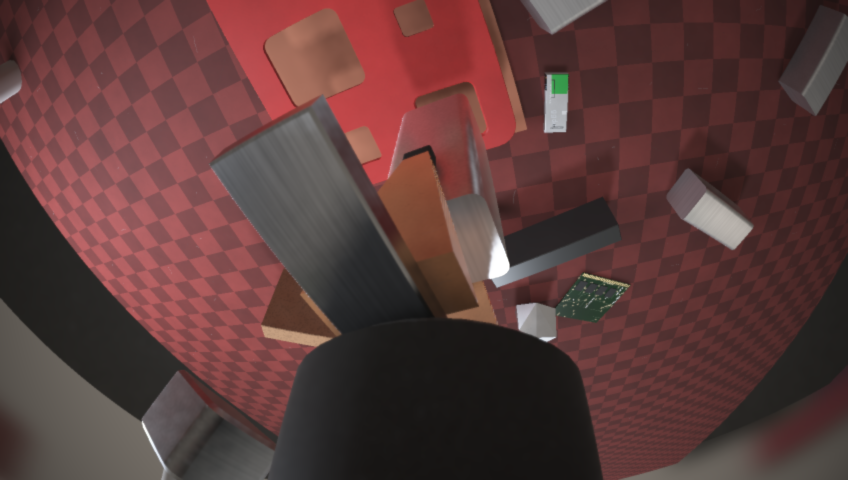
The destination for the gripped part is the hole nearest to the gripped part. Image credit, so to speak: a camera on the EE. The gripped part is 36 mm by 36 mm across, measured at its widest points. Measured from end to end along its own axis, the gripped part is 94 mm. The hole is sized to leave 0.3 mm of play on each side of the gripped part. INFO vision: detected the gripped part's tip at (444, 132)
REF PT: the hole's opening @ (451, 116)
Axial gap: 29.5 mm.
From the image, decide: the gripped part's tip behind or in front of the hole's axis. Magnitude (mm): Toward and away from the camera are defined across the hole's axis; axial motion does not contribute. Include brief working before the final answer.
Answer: Leading end at (444, 132), hole at (451, 116)
Gap along the axis ≈ 29.5 mm
Pushed straight in, it lands at (444, 112)
Its miss has a component of 4.0 px toward the viewer
Scale that way ≈ 1.51 px/mm
Offset = 4.0 / 1.51 = 2.6 mm
Final answer: In front, 2.6 mm
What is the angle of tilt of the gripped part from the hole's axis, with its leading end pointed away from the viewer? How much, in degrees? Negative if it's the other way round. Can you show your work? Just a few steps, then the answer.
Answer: Leading end at (444, 132)
50 mm back along its center line: (445, 179)
If it were straight, that would be at (445, 180)
The difference has a component of 0.6 px toward the viewer
At about 2.02 px/mm, that's 0.6 / 2.02 = 0.3 mm
Its tail end leans asin(0.3 / 50) = 0° that way
Final answer: 0
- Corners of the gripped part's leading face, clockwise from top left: (400, 114), (464, 91), (486, 149), (426, 169)
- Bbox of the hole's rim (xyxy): [412, 80, 488, 149]
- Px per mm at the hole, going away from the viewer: 1.5
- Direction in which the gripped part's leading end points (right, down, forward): [0.04, -0.65, 0.76]
